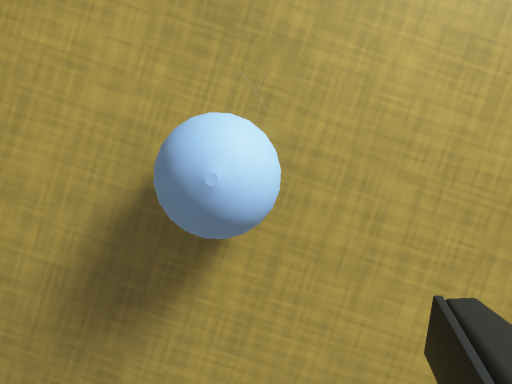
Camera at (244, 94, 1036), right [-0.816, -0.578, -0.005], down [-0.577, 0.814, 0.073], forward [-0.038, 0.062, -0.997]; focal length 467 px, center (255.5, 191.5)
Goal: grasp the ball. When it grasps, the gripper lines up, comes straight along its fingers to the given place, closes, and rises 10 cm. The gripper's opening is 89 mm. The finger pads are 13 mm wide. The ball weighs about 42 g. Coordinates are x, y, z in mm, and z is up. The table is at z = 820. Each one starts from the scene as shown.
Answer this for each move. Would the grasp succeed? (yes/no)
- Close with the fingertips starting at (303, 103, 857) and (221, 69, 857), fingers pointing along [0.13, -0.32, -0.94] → no
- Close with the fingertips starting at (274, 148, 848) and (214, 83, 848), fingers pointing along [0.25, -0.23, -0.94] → yes
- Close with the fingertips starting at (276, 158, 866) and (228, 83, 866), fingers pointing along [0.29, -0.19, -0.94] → no
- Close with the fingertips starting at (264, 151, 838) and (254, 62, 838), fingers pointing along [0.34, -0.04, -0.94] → yes
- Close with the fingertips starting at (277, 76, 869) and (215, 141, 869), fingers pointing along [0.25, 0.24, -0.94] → no
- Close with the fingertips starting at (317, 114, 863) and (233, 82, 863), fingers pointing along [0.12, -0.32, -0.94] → no
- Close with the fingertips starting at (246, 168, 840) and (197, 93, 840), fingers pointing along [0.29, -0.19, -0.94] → no
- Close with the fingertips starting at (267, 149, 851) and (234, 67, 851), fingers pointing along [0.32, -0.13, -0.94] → yes
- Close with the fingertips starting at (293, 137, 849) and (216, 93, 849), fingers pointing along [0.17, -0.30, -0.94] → yes
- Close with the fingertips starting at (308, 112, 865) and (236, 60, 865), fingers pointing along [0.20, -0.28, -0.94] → no
